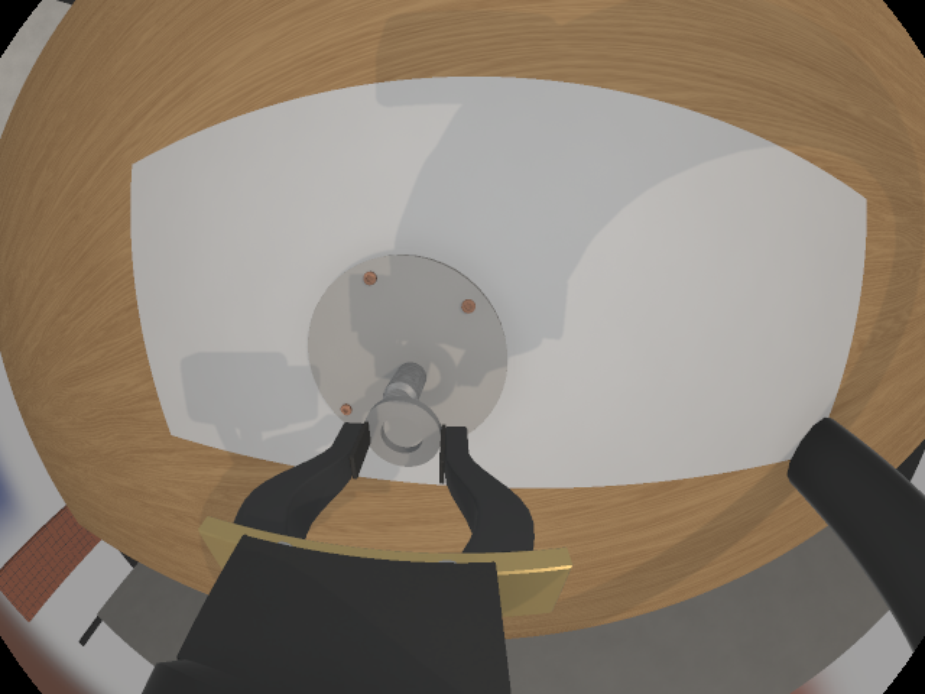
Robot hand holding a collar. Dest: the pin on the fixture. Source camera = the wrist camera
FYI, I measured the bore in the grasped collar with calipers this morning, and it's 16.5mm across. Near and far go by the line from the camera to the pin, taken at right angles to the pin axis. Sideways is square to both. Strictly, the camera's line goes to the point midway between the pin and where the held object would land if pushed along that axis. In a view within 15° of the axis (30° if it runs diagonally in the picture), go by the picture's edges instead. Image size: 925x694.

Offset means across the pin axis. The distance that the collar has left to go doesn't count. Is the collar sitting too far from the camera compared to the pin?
Yes

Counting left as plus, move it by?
6.5 mm

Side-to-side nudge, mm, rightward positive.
-6.5 mm
